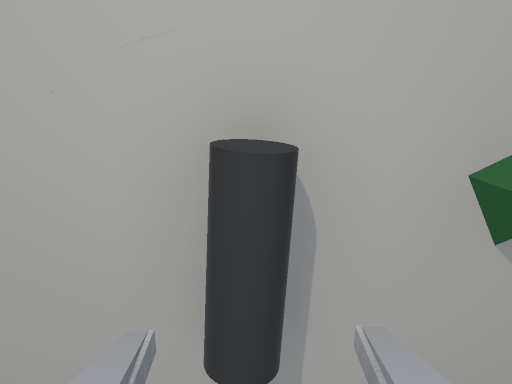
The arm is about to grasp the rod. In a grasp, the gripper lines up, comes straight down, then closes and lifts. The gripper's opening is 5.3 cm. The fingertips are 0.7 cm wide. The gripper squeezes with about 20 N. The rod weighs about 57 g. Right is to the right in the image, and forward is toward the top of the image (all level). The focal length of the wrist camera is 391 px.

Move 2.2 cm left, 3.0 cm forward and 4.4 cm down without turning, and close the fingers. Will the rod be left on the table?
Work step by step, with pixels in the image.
Open fingertips: (117, 189) and (267, 186)
Their height above the table: 1.5 cm
Way in: a finger hits the rod at (269, 189).
Answer: Yes

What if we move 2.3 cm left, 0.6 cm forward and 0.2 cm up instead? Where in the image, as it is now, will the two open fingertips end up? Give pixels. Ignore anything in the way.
(61, 325) and (268, 321)
